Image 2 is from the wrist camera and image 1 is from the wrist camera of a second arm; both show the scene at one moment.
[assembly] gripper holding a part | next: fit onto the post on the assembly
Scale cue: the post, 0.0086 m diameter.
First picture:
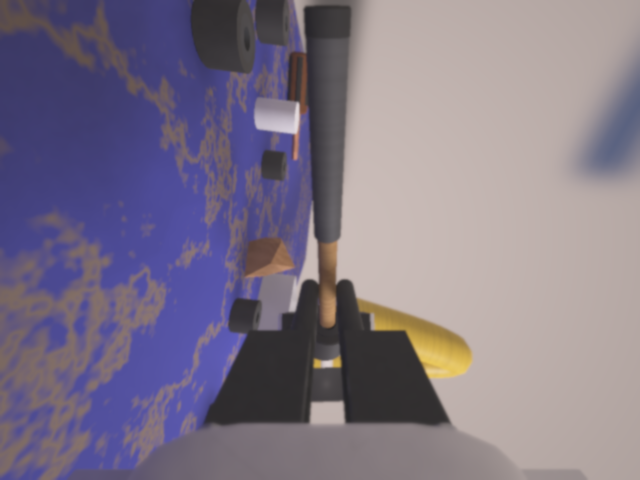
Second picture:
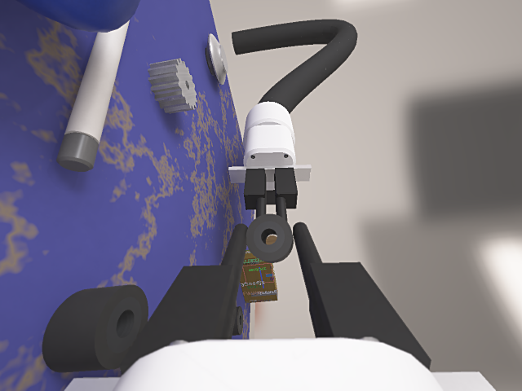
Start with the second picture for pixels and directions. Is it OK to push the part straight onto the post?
Not yet. Swing the part's back end 7° to the right, pivoting on its leading end. Then push it straight on.
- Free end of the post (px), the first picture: (327, 320)
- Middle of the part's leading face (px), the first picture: (327, 322)
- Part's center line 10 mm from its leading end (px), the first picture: (325, 331)
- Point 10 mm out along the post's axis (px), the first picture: (327, 330)
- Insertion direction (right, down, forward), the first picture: [0.00, -0.76, -0.65]
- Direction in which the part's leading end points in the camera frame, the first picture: [0.12, -0.75, -0.65]
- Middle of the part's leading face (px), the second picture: (272, 241)
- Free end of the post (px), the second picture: (272, 241)
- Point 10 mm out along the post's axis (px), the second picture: (272, 239)
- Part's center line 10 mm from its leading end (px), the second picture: (270, 239)
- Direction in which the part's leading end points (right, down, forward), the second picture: [0.14, 0.35, 0.92]
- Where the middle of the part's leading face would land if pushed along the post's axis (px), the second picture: (272, 241)
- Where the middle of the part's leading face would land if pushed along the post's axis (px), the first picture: (327, 320)

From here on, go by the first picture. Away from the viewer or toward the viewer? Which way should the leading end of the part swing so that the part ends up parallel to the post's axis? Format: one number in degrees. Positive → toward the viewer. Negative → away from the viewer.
0

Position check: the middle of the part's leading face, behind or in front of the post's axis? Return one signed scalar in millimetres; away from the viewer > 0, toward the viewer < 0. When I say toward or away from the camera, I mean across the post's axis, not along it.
+0.1
